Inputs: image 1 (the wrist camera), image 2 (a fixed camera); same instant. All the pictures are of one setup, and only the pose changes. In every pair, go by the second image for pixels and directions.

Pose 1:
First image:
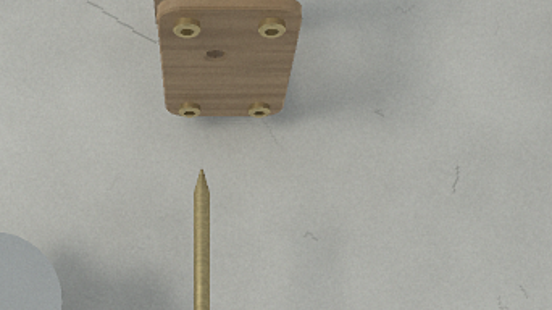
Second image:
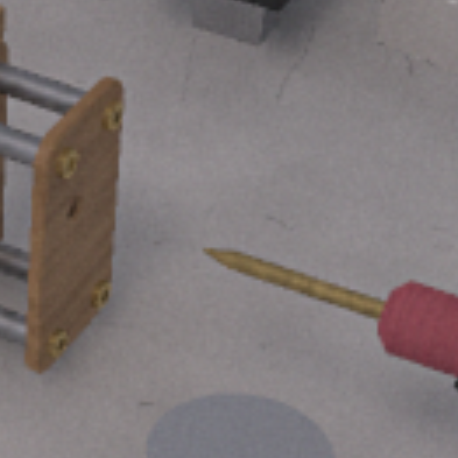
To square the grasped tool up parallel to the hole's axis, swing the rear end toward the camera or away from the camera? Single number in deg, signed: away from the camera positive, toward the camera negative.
+1
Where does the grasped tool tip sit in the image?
(204, 250)
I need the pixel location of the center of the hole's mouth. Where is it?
(75, 208)
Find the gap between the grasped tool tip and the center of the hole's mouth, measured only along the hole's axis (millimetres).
24 mm

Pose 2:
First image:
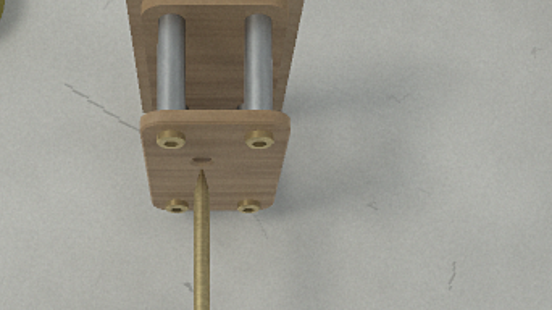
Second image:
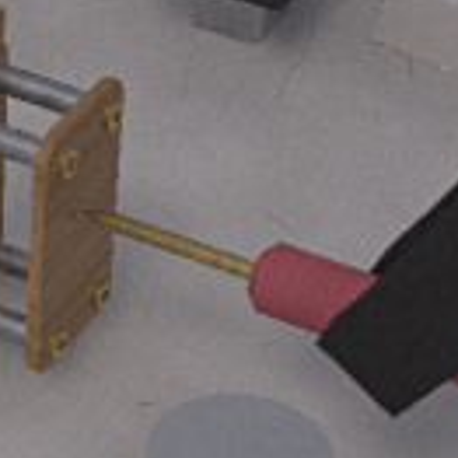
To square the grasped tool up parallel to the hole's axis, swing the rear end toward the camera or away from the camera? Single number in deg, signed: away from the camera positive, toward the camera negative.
0
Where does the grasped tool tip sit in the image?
(83, 211)
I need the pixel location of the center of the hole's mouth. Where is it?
(75, 208)
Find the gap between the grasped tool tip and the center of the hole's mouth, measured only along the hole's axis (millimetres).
1 mm

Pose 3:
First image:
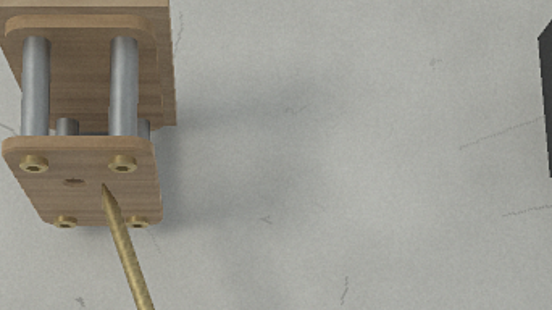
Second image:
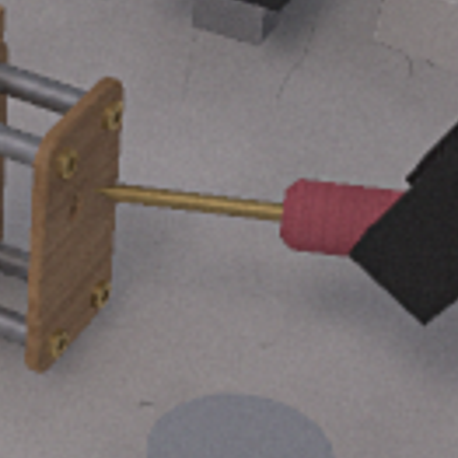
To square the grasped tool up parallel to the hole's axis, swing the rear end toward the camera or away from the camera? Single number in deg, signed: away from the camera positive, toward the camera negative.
-15
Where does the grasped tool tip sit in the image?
(92, 189)
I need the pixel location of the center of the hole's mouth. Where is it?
(75, 208)
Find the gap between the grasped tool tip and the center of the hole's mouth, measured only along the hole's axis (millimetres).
0 mm

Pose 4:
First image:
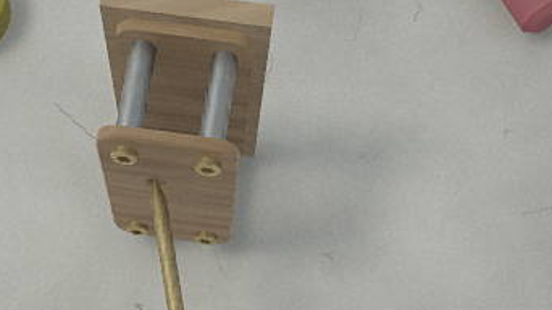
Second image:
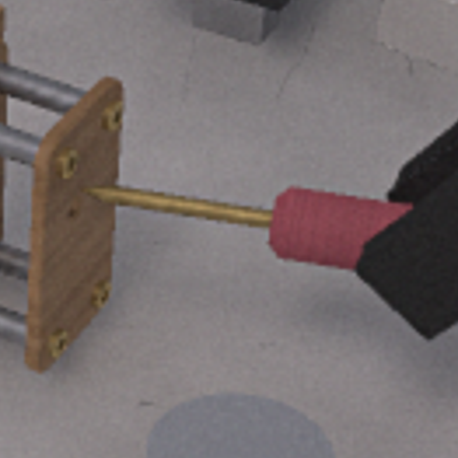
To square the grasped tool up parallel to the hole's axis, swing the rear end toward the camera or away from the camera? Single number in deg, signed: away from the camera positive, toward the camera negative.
-14
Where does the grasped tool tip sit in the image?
(80, 189)
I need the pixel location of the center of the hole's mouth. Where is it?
(75, 208)
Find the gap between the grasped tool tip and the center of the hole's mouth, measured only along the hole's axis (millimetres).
1 mm

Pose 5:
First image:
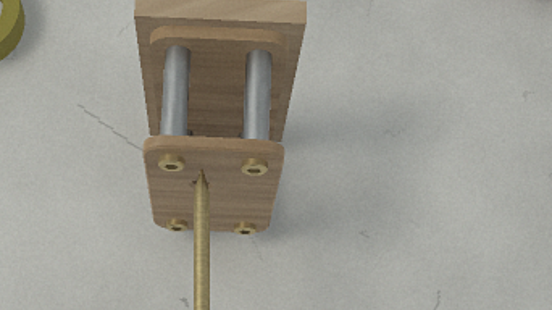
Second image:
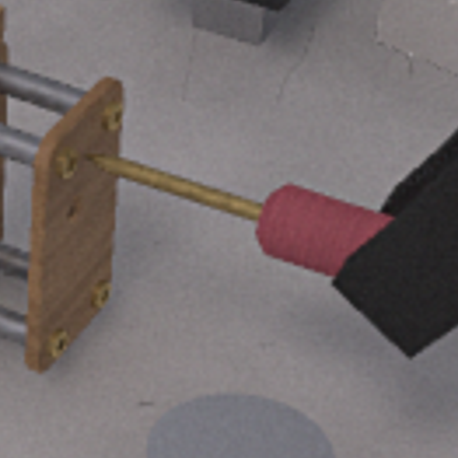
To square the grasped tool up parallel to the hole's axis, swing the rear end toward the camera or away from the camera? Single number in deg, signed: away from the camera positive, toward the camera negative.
-3
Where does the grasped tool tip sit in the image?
(84, 155)
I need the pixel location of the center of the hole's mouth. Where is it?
(75, 208)
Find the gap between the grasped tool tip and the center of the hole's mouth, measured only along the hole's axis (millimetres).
1 mm
